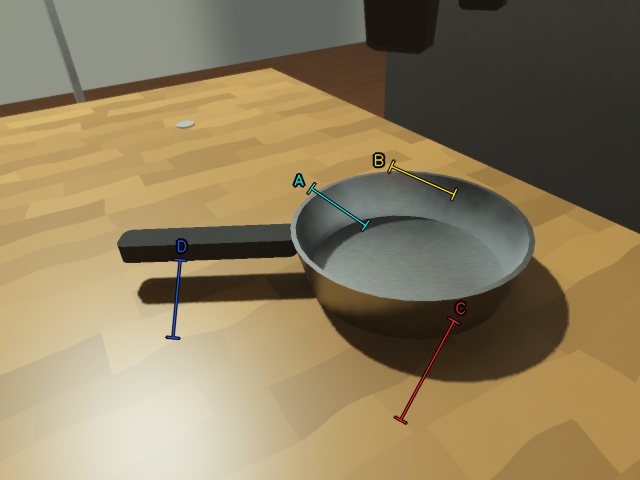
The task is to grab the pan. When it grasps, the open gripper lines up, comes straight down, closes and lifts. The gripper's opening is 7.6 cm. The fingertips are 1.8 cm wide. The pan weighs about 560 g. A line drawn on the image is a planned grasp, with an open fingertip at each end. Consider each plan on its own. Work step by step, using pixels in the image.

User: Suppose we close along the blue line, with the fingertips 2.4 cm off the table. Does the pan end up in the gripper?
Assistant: Open fingertips: (180, 259) and (172, 337)
Way in: a finger hits the pan at (187, 239).
Answer: No

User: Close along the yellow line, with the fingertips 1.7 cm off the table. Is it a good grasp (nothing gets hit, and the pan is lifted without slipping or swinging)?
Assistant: Open fingertips: (391, 166) and (454, 194)
Way in: clear.
Between the pads: nothing. They close 0.7 cm to the side of it.
Answer: No.
